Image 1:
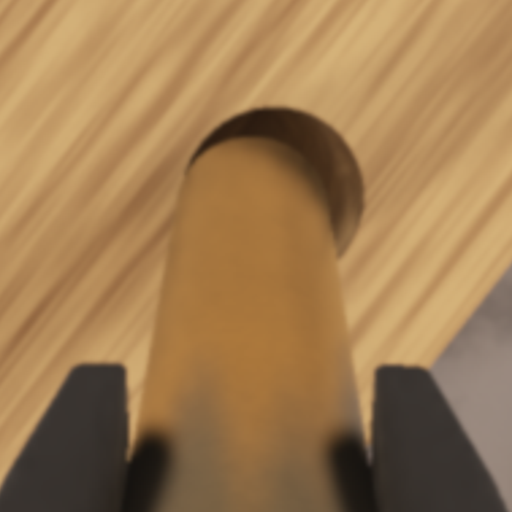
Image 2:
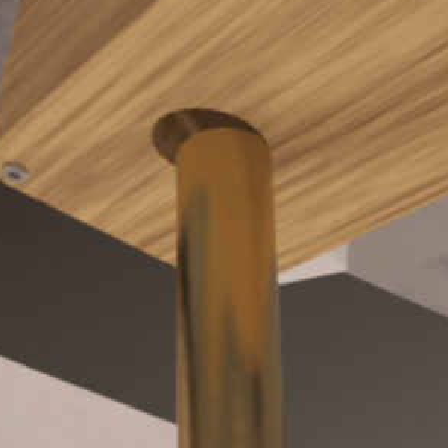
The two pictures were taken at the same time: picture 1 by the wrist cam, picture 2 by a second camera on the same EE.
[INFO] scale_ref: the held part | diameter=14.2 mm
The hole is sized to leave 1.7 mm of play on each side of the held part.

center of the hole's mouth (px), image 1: (273, 198)
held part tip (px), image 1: (251, 212)
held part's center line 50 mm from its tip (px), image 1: (250, 371)
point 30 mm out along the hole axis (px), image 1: (337, 243)
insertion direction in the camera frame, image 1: [-0.17, -0.16, 0.97]
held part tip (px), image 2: (224, 160)
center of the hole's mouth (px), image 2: (210, 145)
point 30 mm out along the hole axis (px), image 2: (179, 329)
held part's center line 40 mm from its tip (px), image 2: (230, 405)
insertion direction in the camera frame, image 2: [0.12, -0.95, 0.29]
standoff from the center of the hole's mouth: 2.8 mm
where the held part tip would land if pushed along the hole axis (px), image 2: (227, 144)
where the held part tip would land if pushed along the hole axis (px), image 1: (247, 208)

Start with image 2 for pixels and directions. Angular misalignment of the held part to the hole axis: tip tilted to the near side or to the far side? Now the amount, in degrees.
far side, 7 deg

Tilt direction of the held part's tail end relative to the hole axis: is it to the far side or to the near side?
near side

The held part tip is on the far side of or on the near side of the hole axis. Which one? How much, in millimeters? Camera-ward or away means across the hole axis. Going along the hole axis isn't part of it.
near side, 1.1 mm

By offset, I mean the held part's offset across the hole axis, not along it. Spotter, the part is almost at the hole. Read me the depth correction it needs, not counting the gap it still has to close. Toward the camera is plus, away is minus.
-1.1 mm

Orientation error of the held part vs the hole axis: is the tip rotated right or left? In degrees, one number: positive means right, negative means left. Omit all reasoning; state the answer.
-8

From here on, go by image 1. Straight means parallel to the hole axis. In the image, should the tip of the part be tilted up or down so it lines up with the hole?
down

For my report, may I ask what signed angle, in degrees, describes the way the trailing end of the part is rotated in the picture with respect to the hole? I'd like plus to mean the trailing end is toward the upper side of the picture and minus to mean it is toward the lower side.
-5°

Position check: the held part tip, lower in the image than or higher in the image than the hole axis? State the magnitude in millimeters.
lower, 0.8 mm

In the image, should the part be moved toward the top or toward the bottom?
Top
